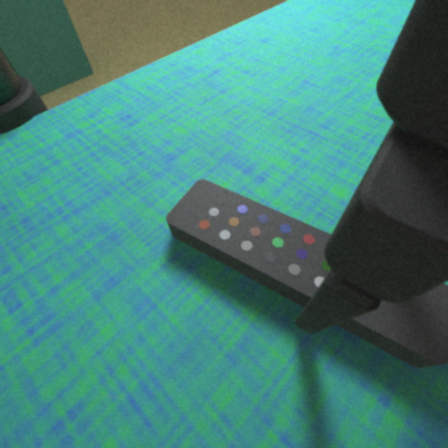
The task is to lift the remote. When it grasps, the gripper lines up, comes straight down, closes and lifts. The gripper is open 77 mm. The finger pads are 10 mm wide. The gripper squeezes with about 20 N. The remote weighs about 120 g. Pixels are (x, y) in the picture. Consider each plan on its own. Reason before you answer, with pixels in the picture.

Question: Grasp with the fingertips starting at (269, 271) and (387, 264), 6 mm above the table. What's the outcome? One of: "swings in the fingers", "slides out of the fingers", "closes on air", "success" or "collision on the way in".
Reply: Way in: a finger hits the remote at (270, 255).
Answer: collision on the way in

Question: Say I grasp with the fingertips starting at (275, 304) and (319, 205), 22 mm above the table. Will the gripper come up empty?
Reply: Way in: clear.
Between the pads: nothing. They close 3 mm short of it.
Answer: Yes
